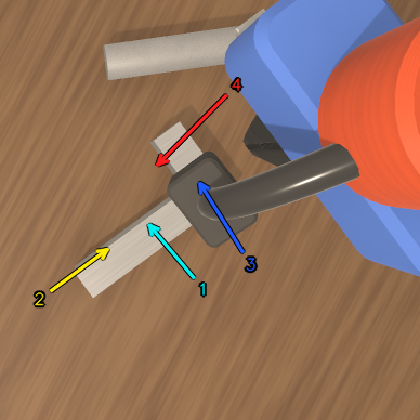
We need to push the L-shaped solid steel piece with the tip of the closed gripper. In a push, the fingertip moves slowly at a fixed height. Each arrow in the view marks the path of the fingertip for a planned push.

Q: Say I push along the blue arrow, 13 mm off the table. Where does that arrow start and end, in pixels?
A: From [242, 251] to [200, 183]

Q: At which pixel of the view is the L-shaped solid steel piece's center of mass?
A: [159, 212]

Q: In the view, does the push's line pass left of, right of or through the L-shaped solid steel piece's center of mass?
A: Right of it

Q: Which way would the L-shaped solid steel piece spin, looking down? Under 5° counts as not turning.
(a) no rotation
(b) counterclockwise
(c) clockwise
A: b
